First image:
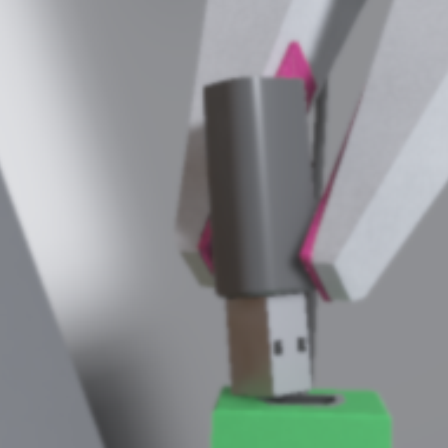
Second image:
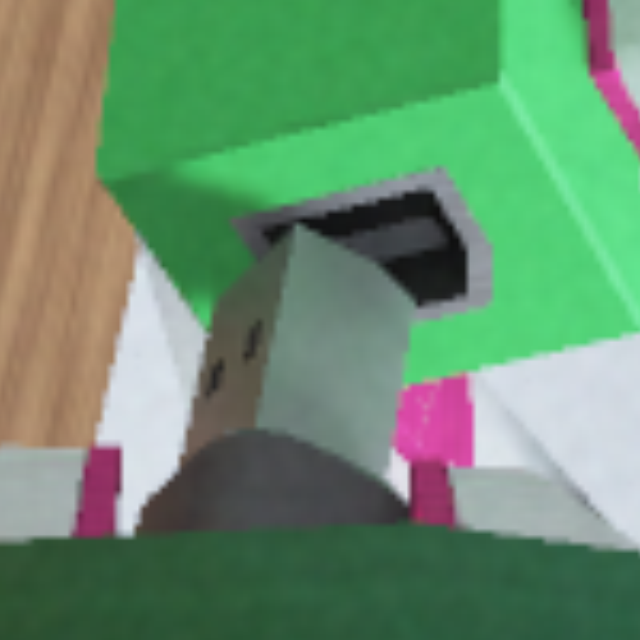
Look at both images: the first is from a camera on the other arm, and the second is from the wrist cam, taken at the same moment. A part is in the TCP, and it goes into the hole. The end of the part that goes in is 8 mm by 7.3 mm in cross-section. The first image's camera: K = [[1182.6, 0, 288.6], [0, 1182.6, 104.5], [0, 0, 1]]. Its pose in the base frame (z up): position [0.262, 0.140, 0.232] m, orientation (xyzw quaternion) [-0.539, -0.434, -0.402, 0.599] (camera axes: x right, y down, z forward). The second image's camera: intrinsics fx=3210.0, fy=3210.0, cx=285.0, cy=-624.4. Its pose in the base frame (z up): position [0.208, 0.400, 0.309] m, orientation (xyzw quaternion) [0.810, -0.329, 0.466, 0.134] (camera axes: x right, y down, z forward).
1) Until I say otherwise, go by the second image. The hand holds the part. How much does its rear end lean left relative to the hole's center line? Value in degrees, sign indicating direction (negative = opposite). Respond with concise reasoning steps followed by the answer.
Leading end at (321, 292)
10 mm back along its center line: (286, 474)
If it were straight, that would be at (311, 475)
The difference has a component of 25.2 px left
At about 22.2 px/mm, that's 25.2 / 22.2 = 1.1 mm
Its rear end leans asin(1.1 / 10) = 6° that way, so its leading end points right
Answer: 6
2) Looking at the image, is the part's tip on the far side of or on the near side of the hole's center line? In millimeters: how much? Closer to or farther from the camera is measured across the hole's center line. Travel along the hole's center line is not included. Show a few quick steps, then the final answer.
The second image: leading end at (321, 292), hole at (377, 258)
The first image: leading end at (275, 393), hole at (300, 399)
Let g be the gap along the axis, d the offset away from the second image's camera, and s the offset to the right in the second image
s ≈ -2.6 mm
In the second image it looks 1.7 mm out along the axis: 0.78 g + 0.62 d + 0.01 s = 1.7
In the first image it looks 0.6 mm out along the axis: 0.99 g - 0.14 d - 0.06 s = 0.6
Solving: g = 0.7 mm, d = 1.9 mm
Answer: 1.9 mm to the far side
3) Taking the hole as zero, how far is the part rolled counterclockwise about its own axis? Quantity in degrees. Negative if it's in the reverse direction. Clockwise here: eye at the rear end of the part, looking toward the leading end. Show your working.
Across its leading end, its midline runs from (255, 259) to (386, 325)
Matched to the hole, that would run from (290, 244) to (350, 340)
So it's rolled about 36° counterclockwise
Answer: 36
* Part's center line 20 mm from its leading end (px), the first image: (263, 228)
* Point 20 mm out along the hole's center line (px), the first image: (306, 234)
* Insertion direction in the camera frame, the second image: [0.05, -0.59, 0.80]
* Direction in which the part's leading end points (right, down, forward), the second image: [0.16, -0.59, 0.79]
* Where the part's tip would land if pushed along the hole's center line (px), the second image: (321, 280)
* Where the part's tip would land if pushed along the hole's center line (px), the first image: (275, 399)
